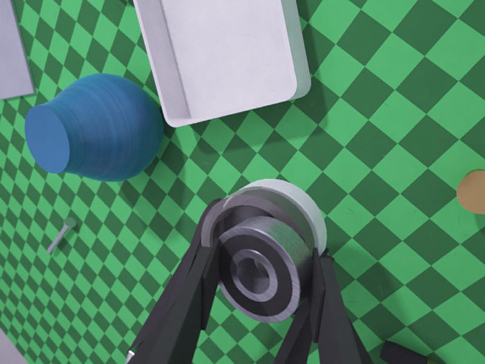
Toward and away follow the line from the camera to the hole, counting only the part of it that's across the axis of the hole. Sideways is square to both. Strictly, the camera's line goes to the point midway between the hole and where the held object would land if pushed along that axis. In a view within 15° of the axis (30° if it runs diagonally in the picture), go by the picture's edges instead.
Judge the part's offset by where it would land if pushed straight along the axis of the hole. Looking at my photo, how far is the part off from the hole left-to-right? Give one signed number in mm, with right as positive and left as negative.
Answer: +9 mm
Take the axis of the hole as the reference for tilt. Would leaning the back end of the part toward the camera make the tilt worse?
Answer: No
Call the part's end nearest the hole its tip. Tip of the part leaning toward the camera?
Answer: Yes
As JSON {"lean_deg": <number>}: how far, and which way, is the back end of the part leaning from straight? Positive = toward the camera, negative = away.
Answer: {"lean_deg": -4}
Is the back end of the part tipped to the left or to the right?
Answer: left
